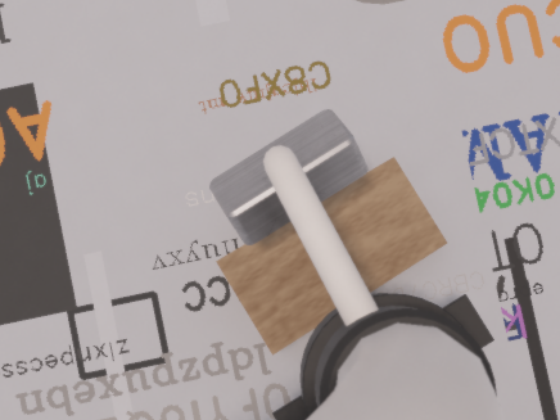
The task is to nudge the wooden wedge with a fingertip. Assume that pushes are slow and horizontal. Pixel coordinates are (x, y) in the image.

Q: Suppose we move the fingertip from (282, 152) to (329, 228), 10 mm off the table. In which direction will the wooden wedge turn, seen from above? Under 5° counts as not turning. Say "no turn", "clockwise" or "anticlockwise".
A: clockwise
